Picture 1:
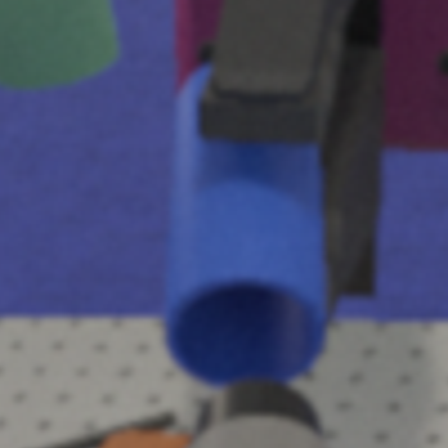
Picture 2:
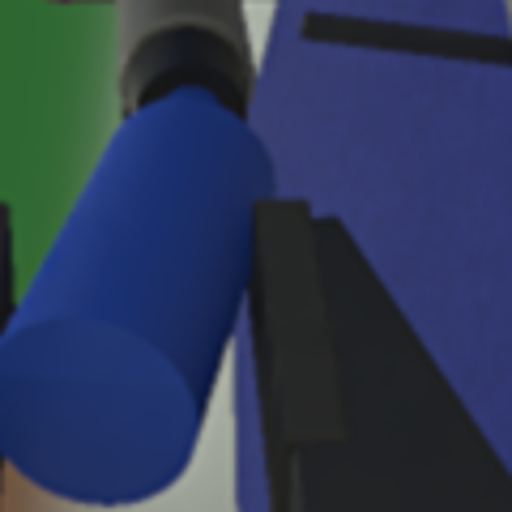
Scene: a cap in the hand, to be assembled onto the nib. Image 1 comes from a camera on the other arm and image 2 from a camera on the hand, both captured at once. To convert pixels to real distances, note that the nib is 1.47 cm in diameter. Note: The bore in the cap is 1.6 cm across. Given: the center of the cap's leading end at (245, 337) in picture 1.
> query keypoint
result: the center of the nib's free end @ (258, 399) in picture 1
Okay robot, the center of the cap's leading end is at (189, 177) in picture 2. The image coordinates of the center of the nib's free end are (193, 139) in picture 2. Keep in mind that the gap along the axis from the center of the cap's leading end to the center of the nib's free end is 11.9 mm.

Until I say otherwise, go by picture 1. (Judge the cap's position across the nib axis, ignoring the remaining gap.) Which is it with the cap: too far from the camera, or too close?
Too close to the camera, 1 mm.

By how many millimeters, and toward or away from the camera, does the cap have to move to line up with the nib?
1 mm away from the camera.

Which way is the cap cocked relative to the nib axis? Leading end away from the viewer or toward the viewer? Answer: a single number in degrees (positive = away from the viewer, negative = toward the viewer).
+13.9

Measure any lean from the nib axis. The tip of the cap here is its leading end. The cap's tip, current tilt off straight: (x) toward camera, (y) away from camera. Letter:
y

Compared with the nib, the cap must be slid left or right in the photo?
Right
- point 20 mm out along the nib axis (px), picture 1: (257, 309)
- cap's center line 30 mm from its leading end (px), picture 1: (245, 173)
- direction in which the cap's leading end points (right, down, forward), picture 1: [0.01, 0.66, -0.75]
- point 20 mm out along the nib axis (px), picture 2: (202, 226)
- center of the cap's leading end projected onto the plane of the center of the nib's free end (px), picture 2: (185, 128)
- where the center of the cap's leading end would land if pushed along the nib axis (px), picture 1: (244, 392)
